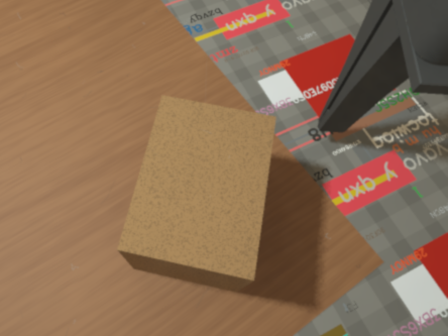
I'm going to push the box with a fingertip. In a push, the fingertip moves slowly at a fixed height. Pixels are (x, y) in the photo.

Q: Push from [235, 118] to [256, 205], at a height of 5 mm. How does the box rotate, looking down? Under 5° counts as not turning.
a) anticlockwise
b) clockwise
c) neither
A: b
